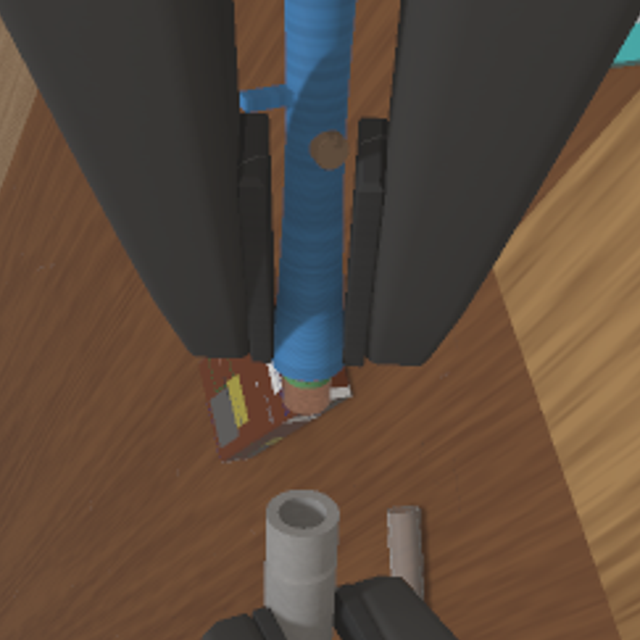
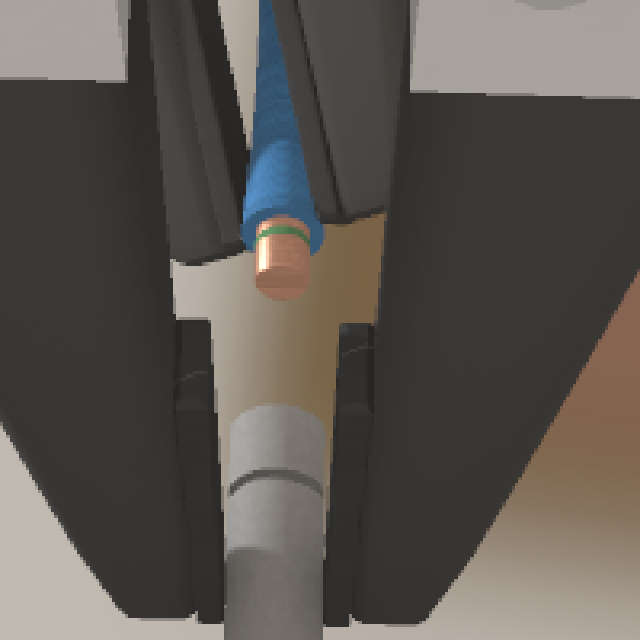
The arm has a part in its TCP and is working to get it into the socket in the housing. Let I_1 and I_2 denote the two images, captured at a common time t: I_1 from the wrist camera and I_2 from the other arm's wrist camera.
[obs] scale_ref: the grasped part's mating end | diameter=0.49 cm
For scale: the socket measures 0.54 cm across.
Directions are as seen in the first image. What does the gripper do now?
It's lined up and straight, so push it straight in.
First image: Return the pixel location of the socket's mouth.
(302, 512)
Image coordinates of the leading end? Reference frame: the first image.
(306, 401)
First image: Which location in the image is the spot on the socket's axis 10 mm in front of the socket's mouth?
(305, 440)
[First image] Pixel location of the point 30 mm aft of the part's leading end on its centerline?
(316, 125)
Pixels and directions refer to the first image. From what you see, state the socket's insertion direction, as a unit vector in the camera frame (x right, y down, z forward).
[-0.03, 0.71, 0.70]
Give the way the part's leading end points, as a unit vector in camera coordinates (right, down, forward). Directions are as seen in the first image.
[-0.03, 0.71, 0.70]
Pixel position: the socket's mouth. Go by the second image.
(278, 432)
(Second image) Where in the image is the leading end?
(281, 283)
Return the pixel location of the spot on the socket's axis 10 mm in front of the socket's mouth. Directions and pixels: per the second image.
(280, 332)
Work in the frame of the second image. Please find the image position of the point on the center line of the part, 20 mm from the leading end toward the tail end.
(286, 97)
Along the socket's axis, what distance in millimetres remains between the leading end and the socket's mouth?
15.1 mm
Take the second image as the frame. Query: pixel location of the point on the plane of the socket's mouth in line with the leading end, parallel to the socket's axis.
(278, 432)
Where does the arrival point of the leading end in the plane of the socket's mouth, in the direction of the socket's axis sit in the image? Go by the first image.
(302, 512)
